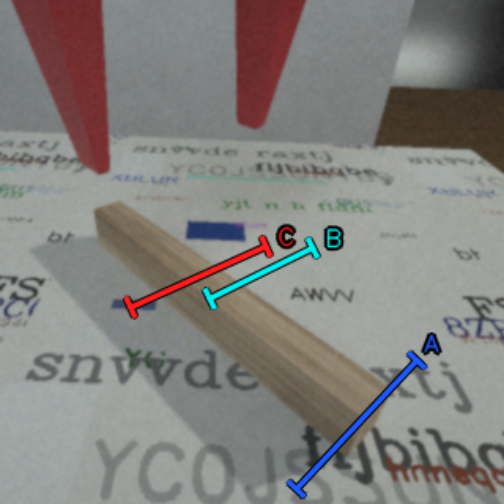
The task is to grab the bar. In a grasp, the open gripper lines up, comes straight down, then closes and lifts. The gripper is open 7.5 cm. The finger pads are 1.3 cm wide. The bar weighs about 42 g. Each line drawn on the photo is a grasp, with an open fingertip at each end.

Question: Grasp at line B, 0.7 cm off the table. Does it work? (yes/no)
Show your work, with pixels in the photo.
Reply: Open fingertips: (209, 298) and (312, 247)
Way in: a finger hits the bar at (217, 278).
Answer: no
